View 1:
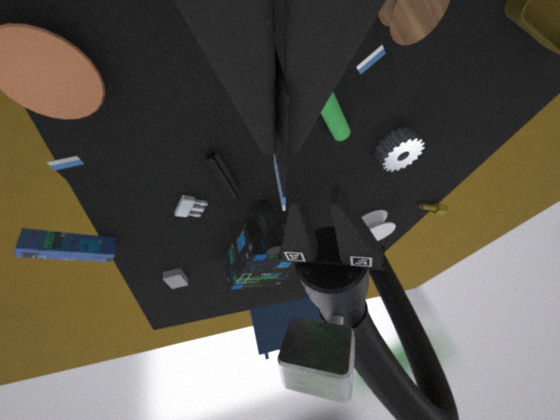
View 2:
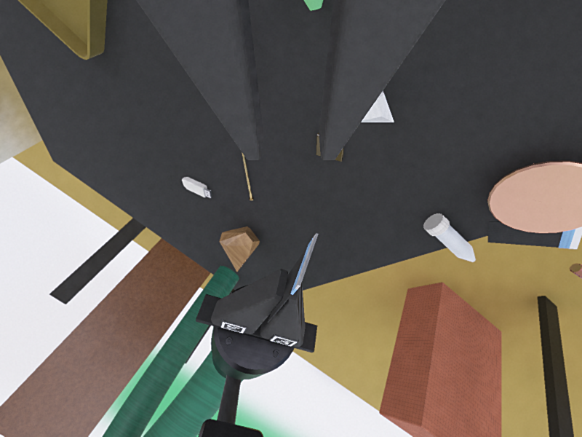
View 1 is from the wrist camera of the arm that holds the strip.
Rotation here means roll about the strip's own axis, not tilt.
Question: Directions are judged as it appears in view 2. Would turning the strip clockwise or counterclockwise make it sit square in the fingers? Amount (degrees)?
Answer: 9° counterclockwise
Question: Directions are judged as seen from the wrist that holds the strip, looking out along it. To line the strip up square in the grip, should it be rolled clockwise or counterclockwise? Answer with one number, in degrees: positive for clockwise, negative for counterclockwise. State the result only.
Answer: 9
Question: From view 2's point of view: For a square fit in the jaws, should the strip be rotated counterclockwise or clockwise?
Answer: counterclockwise
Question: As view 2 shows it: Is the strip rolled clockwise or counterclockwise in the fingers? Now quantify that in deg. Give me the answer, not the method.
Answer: 9° clockwise
